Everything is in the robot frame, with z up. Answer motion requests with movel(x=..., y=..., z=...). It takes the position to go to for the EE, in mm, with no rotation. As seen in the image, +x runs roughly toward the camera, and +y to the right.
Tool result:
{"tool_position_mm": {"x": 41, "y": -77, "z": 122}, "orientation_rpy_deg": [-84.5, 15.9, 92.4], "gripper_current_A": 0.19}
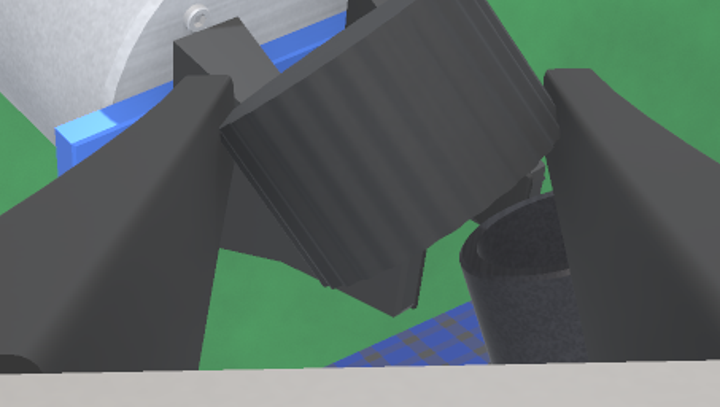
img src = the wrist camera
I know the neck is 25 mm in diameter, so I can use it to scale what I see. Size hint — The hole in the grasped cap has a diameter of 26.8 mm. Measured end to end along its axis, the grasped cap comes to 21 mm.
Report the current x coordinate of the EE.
41

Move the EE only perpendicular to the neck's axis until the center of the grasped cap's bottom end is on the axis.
movel(x=36, y=-65, z=122)
